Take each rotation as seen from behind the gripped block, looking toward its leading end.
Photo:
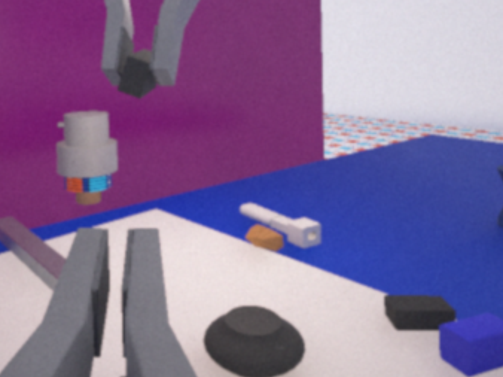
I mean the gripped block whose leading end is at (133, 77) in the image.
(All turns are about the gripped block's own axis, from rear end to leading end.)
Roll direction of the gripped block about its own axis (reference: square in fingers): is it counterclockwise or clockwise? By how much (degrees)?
Counterclockwise, 20°
